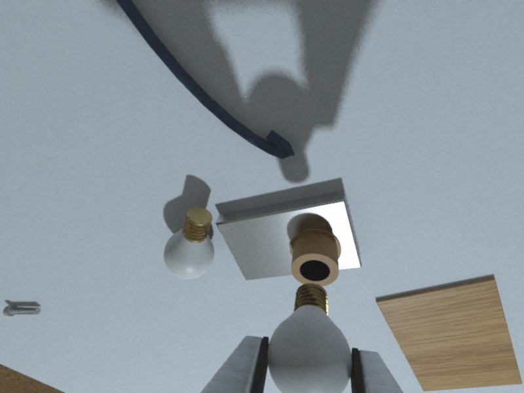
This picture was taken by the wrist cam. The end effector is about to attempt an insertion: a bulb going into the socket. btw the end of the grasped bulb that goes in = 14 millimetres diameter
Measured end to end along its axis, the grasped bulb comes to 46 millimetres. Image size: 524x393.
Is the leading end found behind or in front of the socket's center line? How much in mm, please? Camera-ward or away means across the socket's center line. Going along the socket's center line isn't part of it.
In front, 6.3 mm
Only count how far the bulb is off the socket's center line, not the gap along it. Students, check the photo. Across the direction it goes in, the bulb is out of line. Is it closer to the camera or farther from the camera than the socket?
Closer
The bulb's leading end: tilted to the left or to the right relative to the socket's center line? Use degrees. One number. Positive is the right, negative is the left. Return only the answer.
0
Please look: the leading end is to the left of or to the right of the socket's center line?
Left
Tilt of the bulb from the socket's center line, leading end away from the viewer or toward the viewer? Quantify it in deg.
Away, 9°
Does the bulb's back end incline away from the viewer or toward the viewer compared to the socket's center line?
Toward
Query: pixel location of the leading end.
(311, 294)
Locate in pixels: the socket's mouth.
(314, 270)
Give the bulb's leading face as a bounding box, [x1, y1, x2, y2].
[296, 282, 326, 306]
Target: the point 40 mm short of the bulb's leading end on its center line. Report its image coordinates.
(307, 380)
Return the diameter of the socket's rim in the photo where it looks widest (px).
31 px
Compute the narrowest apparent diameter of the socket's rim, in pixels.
21 px
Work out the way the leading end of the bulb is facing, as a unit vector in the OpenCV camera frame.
[0.18, -0.41, 0.89]
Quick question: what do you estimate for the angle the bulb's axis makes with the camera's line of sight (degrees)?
42°
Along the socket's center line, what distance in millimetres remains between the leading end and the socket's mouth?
19.8 mm
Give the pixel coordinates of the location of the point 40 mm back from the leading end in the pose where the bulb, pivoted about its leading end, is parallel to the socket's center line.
(308, 391)
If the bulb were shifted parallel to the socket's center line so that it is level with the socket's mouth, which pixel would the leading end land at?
(312, 261)
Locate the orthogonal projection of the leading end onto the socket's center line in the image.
(313, 303)
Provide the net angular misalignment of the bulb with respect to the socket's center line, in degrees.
9°
